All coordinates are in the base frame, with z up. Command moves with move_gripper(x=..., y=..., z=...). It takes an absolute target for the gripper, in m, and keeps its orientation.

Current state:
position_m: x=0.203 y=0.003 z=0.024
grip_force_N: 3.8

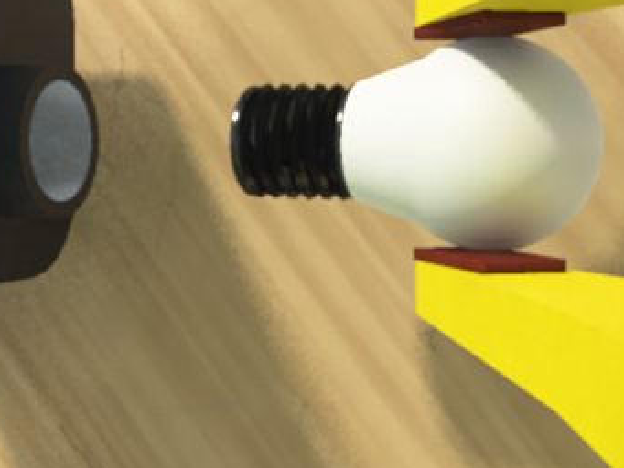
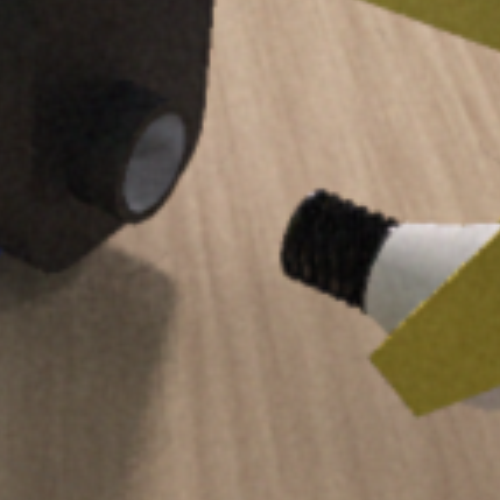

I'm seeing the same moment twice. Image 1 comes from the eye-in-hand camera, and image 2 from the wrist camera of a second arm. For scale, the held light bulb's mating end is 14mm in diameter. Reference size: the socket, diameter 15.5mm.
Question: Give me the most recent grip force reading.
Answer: 3.8 N
